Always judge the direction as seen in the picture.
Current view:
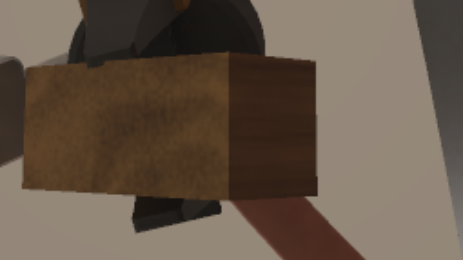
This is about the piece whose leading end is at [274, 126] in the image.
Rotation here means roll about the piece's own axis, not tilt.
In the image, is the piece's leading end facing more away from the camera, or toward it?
toward
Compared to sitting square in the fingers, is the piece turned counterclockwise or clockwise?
clockwise
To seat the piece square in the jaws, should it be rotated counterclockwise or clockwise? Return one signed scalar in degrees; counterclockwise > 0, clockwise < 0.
23
